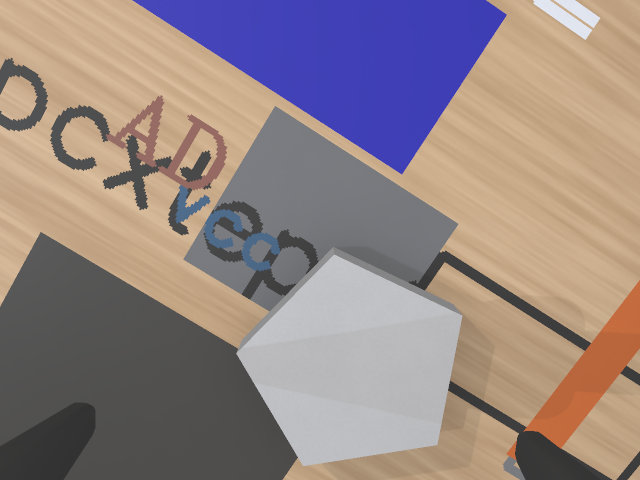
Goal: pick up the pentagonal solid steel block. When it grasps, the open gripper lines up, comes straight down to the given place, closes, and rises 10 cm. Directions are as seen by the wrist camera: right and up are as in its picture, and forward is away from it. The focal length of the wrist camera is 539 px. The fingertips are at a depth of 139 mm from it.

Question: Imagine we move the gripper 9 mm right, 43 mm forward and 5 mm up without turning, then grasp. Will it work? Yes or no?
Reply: Yes
